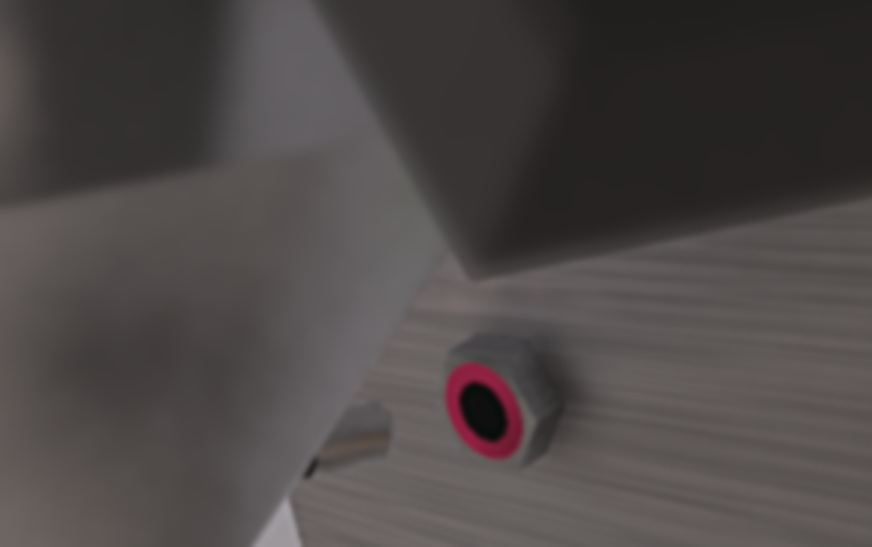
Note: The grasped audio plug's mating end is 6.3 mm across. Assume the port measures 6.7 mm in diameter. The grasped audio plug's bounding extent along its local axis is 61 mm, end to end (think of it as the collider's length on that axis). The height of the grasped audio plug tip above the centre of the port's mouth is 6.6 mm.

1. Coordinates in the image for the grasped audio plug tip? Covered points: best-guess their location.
(384, 429)
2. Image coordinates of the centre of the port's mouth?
(483, 411)
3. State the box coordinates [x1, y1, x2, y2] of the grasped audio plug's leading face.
[374, 407, 394, 450]
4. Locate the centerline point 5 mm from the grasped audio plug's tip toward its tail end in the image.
(340, 439)
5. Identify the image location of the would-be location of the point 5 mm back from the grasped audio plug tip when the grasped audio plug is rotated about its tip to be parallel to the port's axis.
(347, 452)
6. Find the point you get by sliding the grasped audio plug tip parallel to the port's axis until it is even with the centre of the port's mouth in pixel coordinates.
(433, 398)
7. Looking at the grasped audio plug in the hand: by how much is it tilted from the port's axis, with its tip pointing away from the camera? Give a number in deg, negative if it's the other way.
-5
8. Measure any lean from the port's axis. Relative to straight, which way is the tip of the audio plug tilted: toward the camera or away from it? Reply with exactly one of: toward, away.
toward
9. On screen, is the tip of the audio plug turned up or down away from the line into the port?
down
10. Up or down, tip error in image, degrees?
Down 19°
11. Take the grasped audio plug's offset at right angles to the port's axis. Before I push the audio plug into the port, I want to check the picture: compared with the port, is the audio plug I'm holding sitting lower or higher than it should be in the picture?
higher
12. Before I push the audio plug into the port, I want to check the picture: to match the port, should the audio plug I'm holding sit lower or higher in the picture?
lower
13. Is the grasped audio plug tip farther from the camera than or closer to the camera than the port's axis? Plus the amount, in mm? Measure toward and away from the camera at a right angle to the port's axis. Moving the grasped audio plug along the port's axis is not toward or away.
5.8 mm farther
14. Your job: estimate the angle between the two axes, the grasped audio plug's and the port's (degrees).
20
